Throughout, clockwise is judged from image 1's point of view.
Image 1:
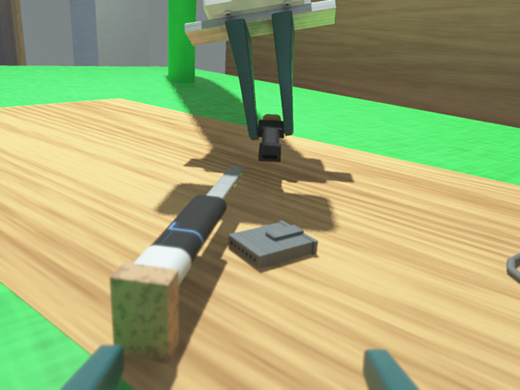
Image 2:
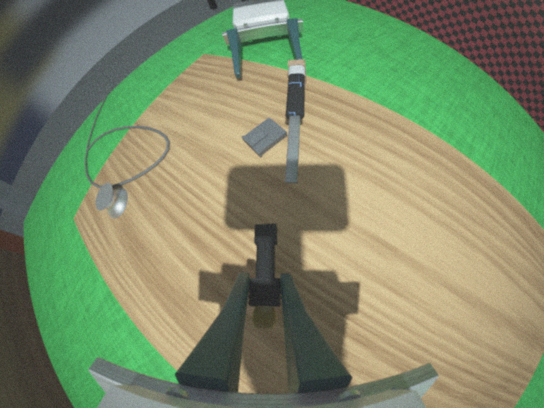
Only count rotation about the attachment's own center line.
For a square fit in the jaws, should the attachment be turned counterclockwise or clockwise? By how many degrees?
11.0 degrees counterclockwise
